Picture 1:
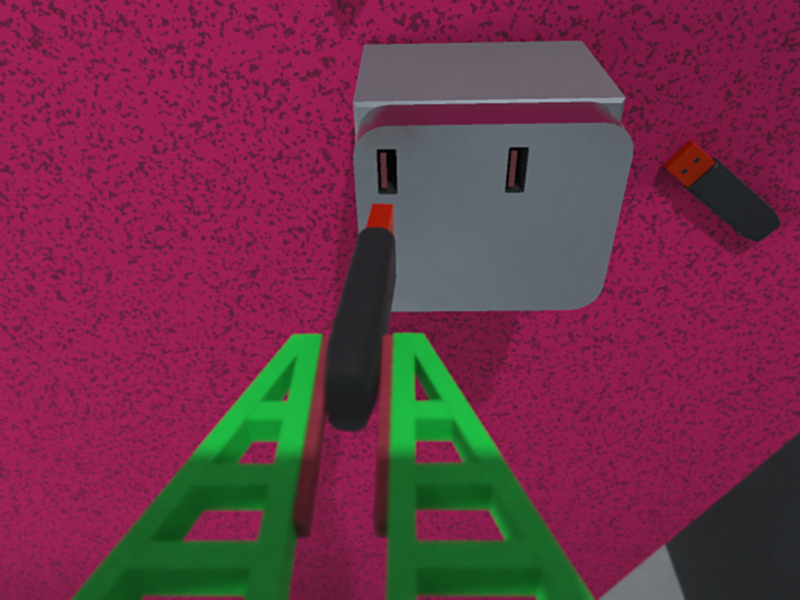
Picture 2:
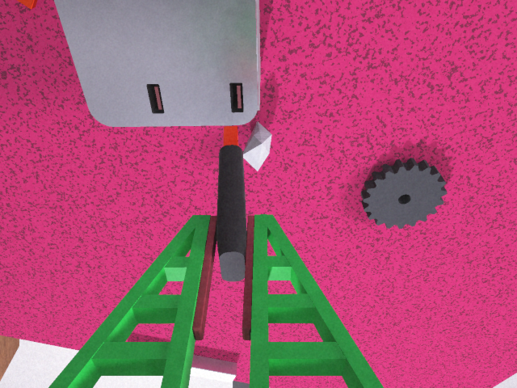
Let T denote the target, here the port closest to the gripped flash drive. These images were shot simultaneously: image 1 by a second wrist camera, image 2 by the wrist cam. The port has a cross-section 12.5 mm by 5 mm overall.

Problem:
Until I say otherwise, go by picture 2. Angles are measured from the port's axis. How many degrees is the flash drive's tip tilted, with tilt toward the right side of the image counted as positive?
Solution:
-4.4°
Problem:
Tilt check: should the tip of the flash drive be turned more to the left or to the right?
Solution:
right
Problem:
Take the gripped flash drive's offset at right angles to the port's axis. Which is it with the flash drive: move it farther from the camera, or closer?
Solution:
Move it closer to the camera, 1.9 mm.
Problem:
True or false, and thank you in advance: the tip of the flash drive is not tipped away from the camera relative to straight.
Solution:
True
